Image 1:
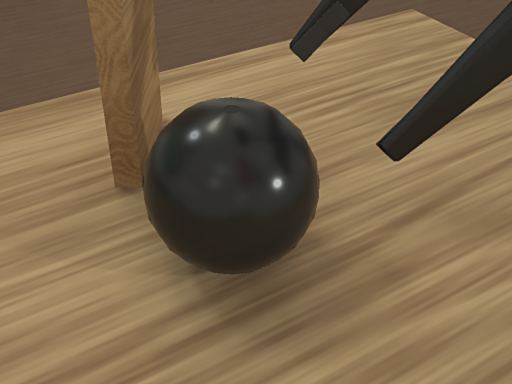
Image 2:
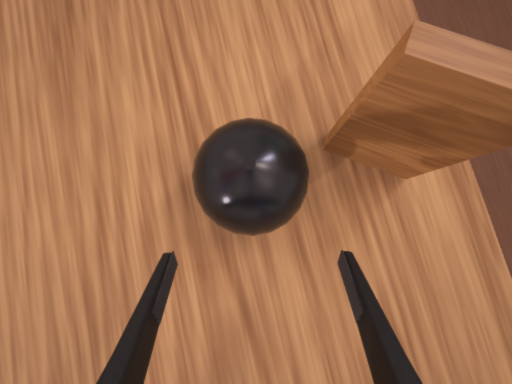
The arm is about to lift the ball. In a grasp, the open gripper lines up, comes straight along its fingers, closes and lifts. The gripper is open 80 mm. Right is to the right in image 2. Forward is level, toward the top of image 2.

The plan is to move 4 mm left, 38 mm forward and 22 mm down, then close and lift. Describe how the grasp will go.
It's held firmly, and lifts cleanly.

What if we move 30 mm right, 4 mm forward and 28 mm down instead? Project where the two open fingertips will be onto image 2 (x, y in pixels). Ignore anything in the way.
(240, 244) and (374, 243)

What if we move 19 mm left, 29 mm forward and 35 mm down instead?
(165, 204) and (289, 203)

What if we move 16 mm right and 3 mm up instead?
(207, 258) and (374, 257)

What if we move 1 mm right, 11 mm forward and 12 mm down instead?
(185, 234) and (332, 232)

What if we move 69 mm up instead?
(74, 297) and (441, 294)

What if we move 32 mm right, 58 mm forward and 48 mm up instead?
(234, 95) and (476, 92)

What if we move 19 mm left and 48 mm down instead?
(171, 248) and (288, 247)
